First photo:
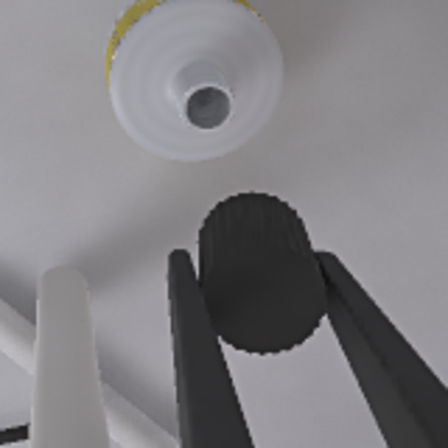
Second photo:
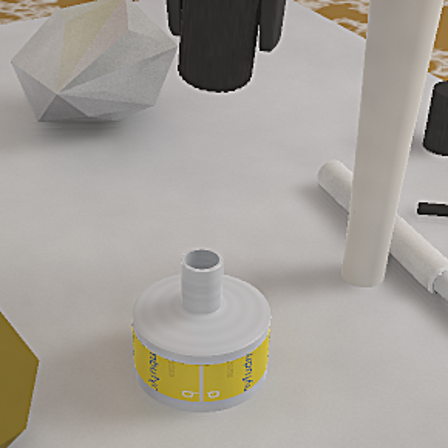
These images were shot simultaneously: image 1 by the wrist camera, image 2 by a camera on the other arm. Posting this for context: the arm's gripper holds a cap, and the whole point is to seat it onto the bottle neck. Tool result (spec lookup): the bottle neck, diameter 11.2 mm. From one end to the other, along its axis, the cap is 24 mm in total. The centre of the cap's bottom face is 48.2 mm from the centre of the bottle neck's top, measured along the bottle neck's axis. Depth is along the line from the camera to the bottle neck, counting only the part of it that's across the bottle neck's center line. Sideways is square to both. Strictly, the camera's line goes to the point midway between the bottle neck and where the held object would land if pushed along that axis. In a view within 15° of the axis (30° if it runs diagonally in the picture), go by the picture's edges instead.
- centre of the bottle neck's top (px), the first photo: x=208, y=108
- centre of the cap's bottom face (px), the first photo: x=251, y=241
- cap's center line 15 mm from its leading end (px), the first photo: x=258, y=275
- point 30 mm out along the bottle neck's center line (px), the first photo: x=234, y=164
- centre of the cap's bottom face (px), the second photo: x=214, y=71
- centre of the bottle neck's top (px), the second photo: x=201, y=259
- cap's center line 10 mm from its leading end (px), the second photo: x=219, y=31
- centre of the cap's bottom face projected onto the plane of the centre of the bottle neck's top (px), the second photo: x=211, y=247
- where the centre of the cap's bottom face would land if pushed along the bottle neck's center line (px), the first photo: x=206, y=135
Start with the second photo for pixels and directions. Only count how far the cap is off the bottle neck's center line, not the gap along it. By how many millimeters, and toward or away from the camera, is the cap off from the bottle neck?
5.7 mm away from the camera.
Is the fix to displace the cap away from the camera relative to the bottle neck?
No
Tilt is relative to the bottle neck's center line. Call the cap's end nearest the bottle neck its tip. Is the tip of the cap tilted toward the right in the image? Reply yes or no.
no
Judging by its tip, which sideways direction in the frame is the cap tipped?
Left
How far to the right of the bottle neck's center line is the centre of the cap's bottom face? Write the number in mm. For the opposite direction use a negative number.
+2.5
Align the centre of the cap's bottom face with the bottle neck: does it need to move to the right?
no
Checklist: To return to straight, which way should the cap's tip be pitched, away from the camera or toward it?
The tip should be pitched 10° toward the camera.
